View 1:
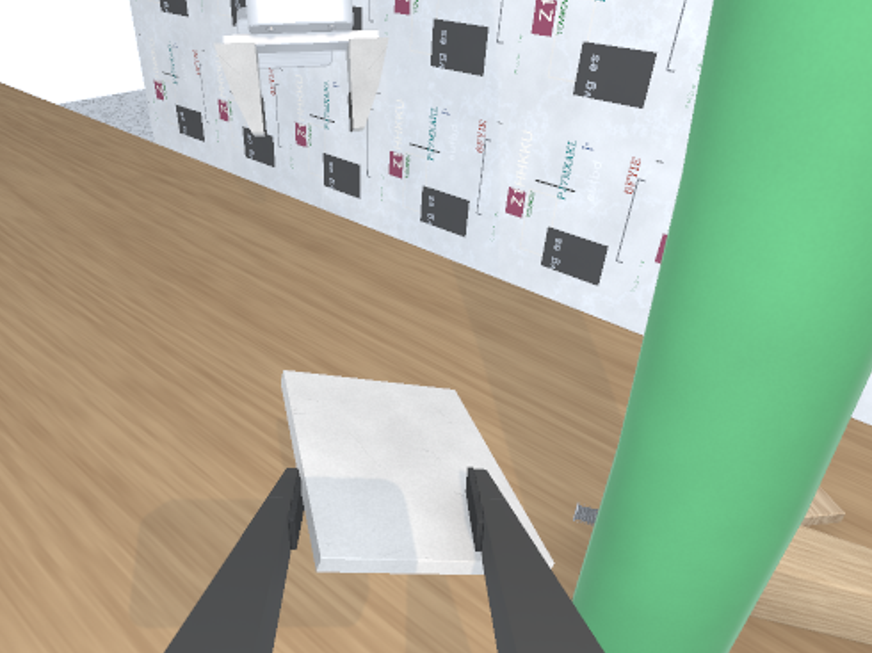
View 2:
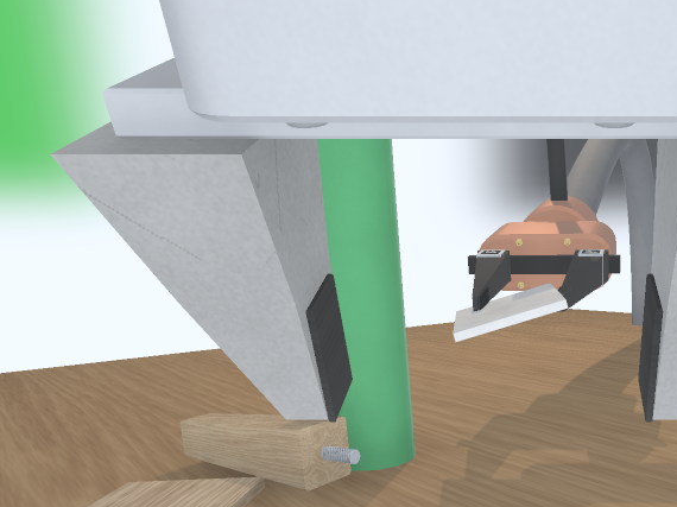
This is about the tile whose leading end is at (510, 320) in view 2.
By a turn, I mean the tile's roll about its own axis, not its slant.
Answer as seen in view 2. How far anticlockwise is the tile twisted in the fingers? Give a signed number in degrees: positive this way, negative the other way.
15.3
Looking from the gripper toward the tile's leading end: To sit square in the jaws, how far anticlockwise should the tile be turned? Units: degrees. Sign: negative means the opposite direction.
15.3
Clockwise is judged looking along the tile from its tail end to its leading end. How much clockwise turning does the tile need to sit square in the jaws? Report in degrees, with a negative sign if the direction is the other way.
-15.3
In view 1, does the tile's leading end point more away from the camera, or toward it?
away
